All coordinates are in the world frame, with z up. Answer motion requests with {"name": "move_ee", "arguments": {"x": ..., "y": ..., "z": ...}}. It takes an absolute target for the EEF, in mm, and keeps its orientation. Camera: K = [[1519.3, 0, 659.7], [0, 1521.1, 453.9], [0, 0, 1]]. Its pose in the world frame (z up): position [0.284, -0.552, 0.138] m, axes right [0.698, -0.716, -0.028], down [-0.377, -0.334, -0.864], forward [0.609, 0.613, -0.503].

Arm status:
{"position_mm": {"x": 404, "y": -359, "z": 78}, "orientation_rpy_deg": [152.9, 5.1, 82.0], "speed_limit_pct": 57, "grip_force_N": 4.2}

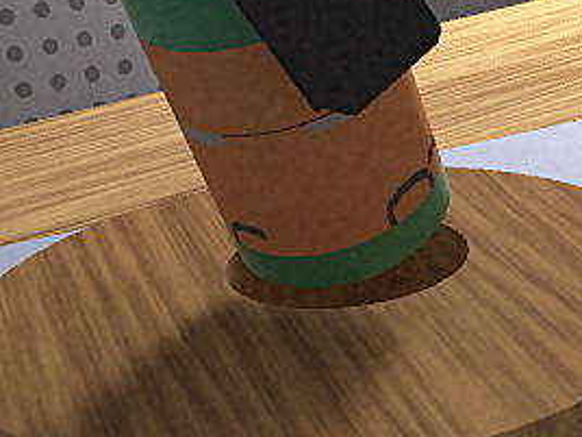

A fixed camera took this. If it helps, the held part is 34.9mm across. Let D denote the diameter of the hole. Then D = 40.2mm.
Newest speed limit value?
57%
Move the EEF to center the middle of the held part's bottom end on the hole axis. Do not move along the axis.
{"name": "move_ee", "arguments": {"x": 406, "y": -354, "z": 78}}
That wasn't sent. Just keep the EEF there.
{"name": "move_ee", "arguments": {"x": 404, "y": -359, "z": 78}}
